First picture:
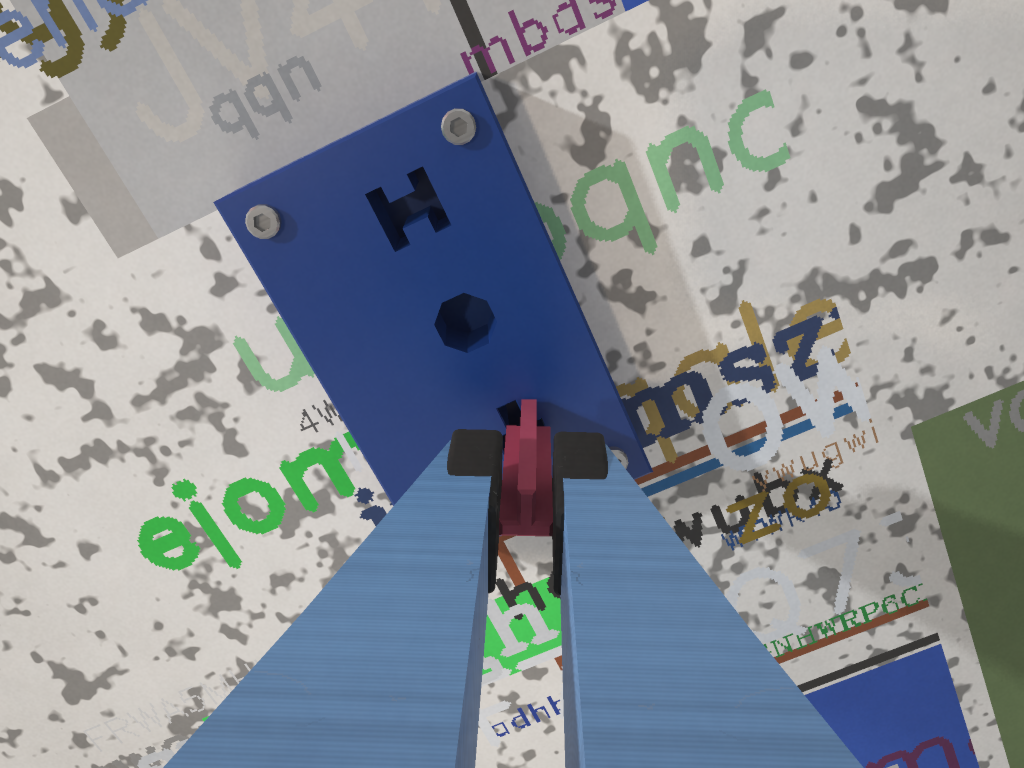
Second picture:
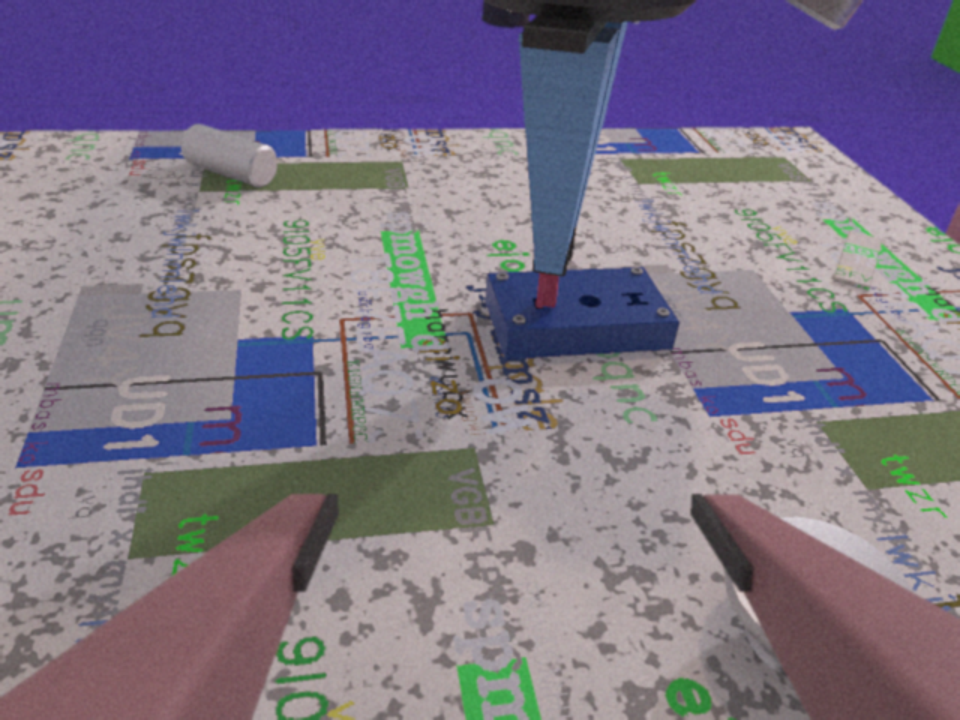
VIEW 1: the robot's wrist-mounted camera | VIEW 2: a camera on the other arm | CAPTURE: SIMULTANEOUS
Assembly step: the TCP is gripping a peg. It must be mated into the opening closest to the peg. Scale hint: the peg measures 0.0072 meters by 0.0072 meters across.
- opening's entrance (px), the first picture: (516, 425)
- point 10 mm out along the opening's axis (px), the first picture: (520, 451)

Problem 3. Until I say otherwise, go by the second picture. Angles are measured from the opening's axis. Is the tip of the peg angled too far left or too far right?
Too far right

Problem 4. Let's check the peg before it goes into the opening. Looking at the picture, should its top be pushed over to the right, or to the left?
Right
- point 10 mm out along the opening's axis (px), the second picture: (546, 282)
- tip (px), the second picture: (546, 305)

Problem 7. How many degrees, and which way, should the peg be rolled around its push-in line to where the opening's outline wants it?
25° counterclockwise.

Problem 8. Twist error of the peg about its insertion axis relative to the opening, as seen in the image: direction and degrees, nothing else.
clockwise 25°
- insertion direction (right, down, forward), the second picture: [-0.07, 0.80, 0.60]

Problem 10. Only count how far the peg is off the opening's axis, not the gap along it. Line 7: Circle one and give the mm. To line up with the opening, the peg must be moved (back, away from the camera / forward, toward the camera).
Back, away from the camera, 2.0 mm
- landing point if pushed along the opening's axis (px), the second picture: (546, 306)
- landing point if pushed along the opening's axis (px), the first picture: (528, 416)
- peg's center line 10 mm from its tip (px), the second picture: (548, 283)
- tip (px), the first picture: (528, 418)
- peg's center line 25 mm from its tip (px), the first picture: (526, 497)

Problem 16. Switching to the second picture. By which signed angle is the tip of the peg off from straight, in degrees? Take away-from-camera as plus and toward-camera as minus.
-5°

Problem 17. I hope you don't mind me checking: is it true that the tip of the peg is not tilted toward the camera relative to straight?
No
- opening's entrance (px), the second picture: (543, 303)
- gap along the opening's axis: 0.5 mm

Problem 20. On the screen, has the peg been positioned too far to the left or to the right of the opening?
It has been positioned too far to the right.

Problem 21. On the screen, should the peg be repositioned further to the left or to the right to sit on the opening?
It should be repositioned further to the left.

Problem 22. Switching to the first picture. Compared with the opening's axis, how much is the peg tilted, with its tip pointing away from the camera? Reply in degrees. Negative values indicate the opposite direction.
-1

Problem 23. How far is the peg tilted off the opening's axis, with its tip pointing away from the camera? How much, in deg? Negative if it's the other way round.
-1

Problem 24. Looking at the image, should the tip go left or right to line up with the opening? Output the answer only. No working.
left
